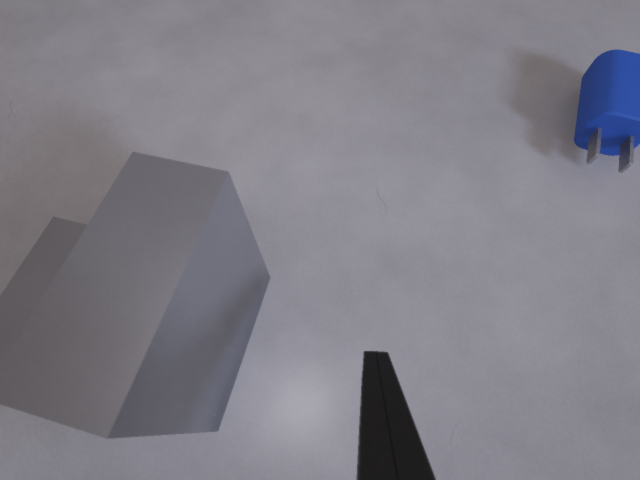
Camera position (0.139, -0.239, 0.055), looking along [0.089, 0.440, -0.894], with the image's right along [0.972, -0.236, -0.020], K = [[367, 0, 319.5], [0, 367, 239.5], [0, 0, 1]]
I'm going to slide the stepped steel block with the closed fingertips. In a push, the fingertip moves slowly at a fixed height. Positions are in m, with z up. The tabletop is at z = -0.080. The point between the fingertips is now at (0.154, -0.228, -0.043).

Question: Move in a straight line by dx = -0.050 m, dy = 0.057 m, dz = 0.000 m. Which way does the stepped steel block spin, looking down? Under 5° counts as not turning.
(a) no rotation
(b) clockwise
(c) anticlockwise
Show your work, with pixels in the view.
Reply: The push goes from (374, 362) to (165, 217).
In the view, it goes mostly left.
The center of mass is at (152, 311). Projected to the push's height, it's at (134, 299).
The push's line passes above the center of mass.
Pushing left, above the center of mass, turns it counterclockwise.
Answer: c

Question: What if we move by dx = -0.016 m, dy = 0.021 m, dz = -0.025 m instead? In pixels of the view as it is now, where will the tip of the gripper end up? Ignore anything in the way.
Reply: (301, 323)

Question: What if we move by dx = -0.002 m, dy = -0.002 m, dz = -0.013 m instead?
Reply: (363, 379)

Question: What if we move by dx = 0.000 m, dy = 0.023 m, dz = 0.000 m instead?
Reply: (350, 280)

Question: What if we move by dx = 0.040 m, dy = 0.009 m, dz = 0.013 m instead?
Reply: (525, 274)

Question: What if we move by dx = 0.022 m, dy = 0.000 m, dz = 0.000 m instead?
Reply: (455, 340)

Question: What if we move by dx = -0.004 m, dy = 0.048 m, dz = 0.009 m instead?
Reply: (313, 193)

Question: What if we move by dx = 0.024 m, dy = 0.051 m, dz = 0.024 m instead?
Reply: (412, 129)
